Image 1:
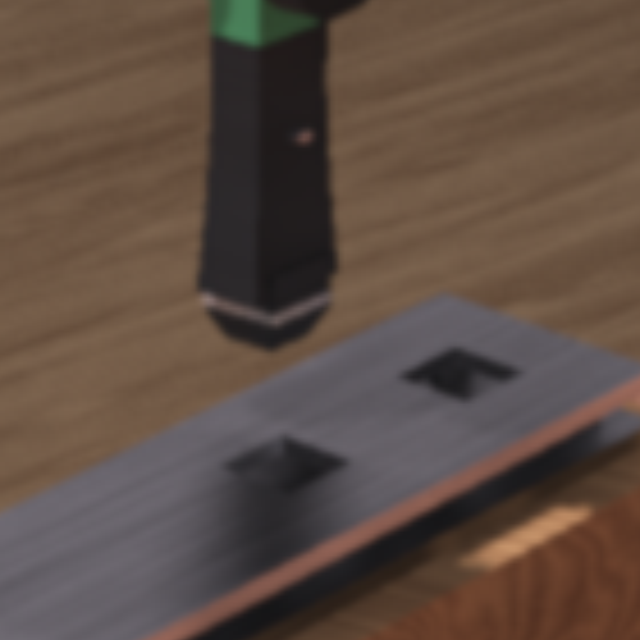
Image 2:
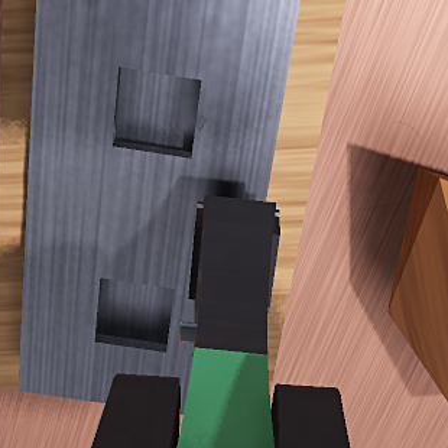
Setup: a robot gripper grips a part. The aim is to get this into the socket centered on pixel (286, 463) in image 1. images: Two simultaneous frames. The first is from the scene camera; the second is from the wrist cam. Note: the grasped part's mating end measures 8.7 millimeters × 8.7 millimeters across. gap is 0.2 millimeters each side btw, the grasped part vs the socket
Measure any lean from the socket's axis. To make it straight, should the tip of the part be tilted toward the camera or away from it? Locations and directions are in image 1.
The tip should be tilted 3° away from the camera.

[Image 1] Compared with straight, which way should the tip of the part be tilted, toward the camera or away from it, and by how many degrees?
Away from the camera, 3°

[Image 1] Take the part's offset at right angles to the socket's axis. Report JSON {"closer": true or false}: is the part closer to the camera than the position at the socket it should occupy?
{"closer": false}

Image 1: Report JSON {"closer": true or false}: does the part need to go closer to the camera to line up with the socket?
{"closer": true}

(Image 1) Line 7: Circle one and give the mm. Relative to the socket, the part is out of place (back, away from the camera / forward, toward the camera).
Back, away from the camera, 14.0 mm

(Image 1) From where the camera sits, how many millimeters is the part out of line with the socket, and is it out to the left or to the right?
1.7 mm, to the left

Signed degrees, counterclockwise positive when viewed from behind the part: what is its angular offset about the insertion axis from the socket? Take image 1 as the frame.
+2

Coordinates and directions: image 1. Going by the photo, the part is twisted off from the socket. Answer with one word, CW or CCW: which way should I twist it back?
CW

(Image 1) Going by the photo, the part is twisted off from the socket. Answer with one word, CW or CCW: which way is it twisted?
CCW
